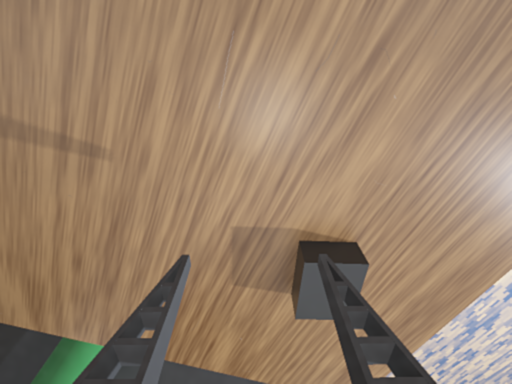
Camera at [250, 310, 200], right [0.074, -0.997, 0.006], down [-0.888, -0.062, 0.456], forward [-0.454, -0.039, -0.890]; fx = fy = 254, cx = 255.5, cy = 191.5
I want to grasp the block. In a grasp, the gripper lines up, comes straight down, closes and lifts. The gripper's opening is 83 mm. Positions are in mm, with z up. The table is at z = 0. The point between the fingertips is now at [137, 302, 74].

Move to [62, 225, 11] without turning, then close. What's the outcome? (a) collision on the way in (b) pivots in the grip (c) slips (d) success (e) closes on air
d
